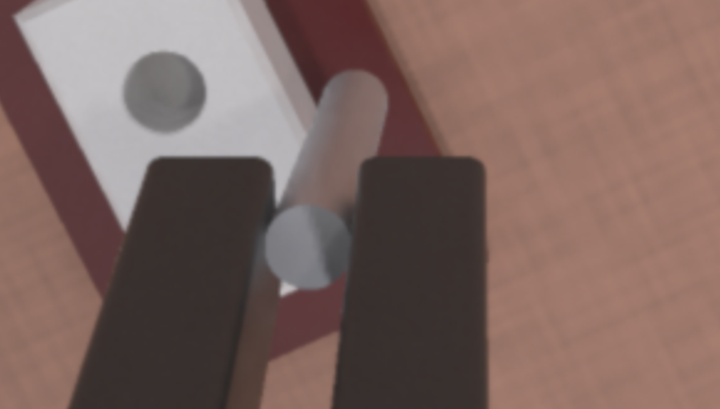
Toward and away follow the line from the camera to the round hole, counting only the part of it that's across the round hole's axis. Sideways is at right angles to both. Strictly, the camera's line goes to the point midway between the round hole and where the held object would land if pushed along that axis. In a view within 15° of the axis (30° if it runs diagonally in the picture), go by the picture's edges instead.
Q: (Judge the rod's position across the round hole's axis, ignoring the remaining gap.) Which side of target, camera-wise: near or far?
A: Near.
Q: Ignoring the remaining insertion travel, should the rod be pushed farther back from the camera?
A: Yes.
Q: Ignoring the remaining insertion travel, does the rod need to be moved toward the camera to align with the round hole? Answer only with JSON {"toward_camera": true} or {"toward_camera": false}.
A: {"toward_camera": false}
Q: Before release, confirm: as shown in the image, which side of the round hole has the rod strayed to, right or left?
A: Right
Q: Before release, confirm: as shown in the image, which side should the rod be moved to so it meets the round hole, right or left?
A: Left
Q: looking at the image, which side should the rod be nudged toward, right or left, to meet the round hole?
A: left
